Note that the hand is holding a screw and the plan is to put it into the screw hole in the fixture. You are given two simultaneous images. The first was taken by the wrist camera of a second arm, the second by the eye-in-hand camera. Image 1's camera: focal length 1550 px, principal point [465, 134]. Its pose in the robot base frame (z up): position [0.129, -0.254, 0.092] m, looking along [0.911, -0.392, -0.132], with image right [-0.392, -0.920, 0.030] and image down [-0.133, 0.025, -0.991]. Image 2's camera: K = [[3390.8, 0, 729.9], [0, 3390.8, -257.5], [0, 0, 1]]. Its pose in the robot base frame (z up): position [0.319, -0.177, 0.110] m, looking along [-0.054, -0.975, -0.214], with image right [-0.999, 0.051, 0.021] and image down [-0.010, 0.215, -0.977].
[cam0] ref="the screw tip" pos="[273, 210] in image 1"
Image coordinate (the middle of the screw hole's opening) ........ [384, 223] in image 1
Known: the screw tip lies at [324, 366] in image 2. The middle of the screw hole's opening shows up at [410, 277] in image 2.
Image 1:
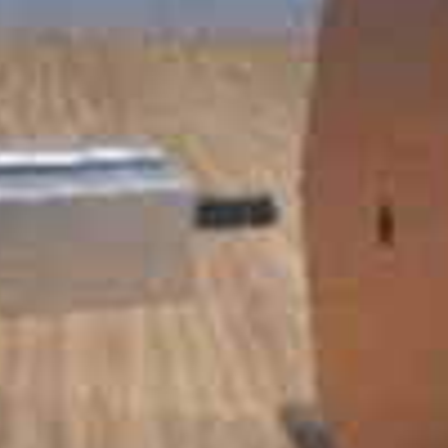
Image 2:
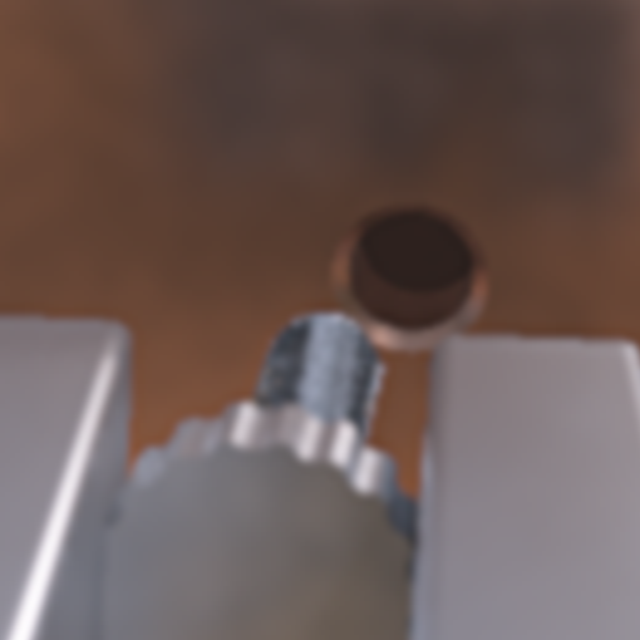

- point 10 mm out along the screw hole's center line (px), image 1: [313, 225]
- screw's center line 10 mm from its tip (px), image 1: [199, 213]
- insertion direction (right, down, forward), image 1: [0.94, -0.02, 0.34]
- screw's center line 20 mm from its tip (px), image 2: [259, 582]
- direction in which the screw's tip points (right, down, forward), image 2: [0.00, -0.21, 0.98]
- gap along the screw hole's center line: 15 mm
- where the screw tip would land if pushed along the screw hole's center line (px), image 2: [362, 239]
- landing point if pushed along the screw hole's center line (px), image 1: [379, 207]
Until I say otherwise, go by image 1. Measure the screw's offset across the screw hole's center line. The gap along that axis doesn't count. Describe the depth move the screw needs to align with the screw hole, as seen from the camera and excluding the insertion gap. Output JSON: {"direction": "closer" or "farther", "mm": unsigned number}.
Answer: {"direction": "closer", "mm": 2}
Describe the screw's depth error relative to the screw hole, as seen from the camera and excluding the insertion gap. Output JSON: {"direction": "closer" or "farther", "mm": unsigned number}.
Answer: {"direction": "farther", "mm": 2}
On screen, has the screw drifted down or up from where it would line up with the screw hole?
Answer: Up
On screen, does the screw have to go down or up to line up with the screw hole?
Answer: Down
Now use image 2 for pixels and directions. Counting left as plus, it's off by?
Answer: 3 mm
